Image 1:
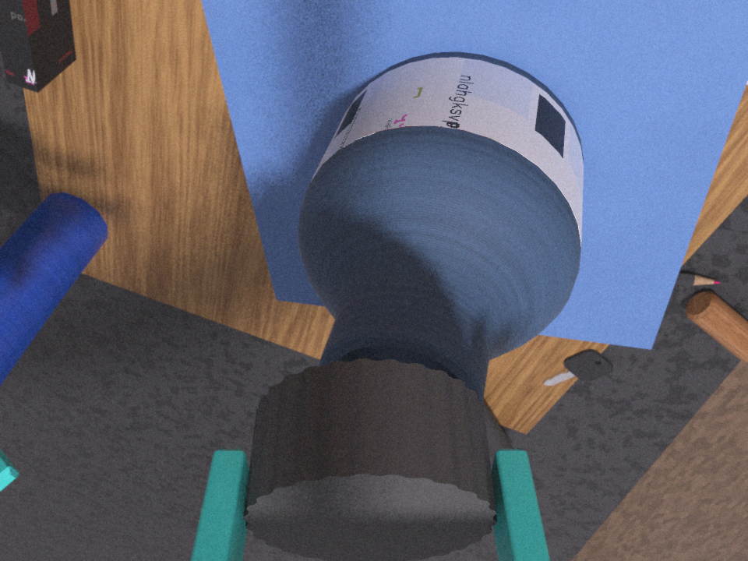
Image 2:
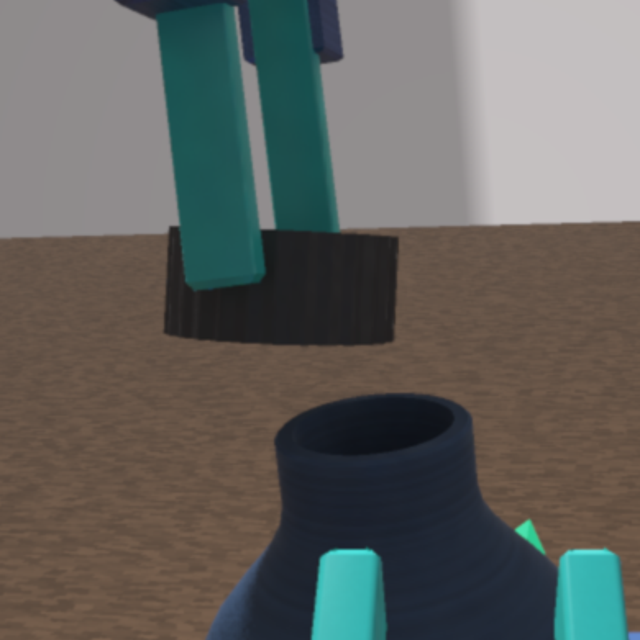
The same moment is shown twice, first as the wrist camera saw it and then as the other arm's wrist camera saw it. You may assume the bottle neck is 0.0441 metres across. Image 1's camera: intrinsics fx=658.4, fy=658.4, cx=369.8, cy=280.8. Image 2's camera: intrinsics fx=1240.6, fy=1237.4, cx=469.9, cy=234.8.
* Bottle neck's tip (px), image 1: (398,390)
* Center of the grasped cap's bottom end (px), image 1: (370,419)
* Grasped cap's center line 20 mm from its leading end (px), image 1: (370,509)
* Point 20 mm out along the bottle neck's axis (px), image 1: (381,457)
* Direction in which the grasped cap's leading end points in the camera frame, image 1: [0.00, -0.77, 0.63]
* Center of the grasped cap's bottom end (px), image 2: (280,336)
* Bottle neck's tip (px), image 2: (373,424)
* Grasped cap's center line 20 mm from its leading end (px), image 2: (284,245)
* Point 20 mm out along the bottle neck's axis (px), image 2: (364,338)
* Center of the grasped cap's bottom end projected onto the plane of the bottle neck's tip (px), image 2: (291,429)
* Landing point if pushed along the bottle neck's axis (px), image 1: (391,345)

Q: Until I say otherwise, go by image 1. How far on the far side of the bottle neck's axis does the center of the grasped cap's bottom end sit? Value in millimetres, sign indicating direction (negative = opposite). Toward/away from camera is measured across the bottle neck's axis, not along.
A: -18

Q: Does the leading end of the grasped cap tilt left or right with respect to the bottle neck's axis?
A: Left

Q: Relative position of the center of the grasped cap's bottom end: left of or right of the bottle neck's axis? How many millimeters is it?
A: Left, 5 mm

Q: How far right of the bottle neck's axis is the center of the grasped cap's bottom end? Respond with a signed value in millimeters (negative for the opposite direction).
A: -5

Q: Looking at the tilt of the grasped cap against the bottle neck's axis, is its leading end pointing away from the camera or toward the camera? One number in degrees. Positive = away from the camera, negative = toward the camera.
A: -3

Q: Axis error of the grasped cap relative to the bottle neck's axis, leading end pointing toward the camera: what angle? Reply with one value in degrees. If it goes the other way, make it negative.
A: +3

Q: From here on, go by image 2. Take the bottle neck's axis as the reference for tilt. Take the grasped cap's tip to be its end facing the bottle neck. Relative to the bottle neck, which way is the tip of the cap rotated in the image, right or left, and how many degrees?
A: Left, 9 degrees

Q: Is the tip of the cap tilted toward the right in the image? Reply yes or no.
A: no
